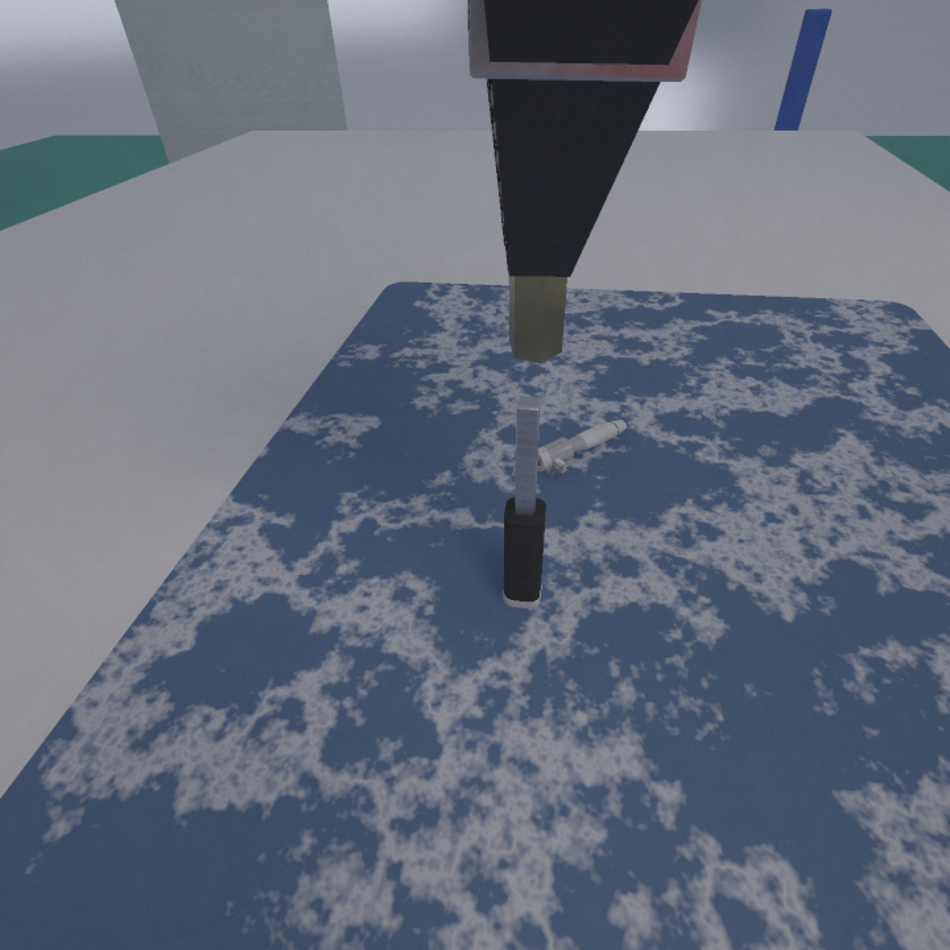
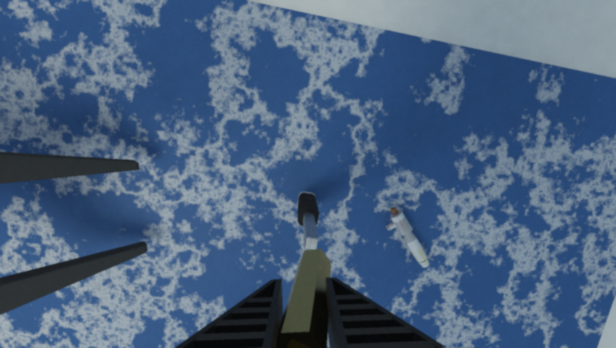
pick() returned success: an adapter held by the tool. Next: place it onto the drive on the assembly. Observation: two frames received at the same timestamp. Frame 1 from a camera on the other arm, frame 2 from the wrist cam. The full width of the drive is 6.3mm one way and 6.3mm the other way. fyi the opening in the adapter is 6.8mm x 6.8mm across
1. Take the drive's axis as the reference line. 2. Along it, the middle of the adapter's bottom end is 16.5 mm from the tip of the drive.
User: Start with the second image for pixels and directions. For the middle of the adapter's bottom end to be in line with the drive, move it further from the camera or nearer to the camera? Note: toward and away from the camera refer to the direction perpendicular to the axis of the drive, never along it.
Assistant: nearer

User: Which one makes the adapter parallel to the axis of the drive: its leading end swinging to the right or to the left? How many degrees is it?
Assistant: left, 8.0°

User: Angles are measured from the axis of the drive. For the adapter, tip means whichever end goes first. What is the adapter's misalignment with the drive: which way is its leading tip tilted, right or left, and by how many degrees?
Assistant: Right, 8.0 degrees

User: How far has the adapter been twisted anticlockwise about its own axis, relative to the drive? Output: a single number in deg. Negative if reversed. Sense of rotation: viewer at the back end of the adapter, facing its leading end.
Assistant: -13.2
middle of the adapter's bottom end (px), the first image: (535, 347)
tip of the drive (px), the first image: (528, 402)
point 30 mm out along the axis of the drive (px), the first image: (531, 300)
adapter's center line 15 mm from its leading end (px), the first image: (536, 296)
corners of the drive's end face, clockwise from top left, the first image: (519, 396), (539, 397), (537, 408), (517, 406)
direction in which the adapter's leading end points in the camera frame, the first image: [0.05, 0.66, 0.75]
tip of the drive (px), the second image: (311, 244)
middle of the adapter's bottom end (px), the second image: (314, 262)
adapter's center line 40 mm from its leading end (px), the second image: (303, 327)
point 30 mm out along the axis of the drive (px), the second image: (315, 276)
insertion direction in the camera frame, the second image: [-0.04, -0.13, 0.99]
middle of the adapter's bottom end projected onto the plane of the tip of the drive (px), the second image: (312, 246)
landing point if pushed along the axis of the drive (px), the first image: (533, 400)

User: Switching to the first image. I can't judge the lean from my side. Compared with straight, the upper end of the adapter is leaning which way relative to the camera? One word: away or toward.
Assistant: toward
